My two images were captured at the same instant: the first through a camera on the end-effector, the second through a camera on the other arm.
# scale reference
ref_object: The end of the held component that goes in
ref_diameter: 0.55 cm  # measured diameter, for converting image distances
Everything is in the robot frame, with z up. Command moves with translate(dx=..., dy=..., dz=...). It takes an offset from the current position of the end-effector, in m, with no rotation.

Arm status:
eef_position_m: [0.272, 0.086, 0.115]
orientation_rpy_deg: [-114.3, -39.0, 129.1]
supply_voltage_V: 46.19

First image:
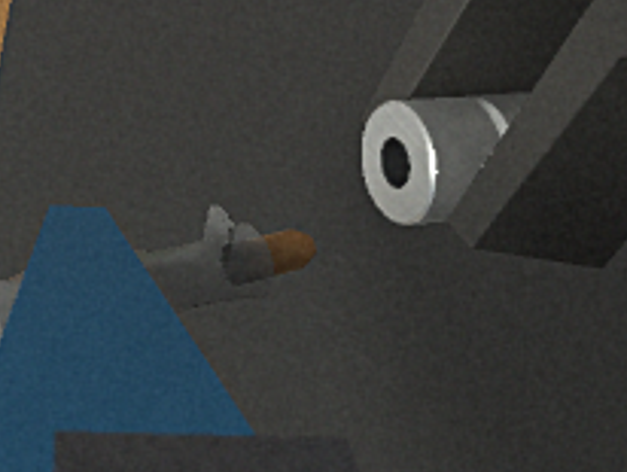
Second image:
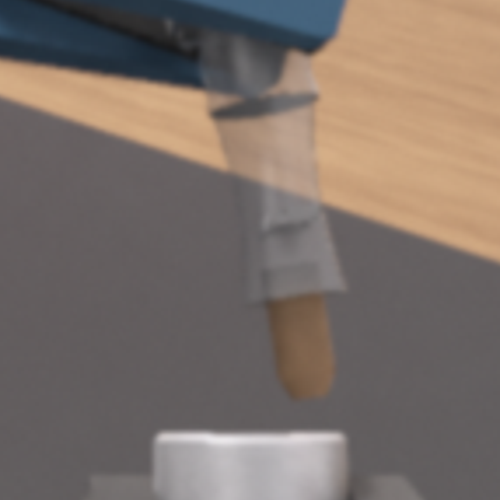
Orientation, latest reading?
[-114.3, -39.0, 129.1]
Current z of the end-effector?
0.115
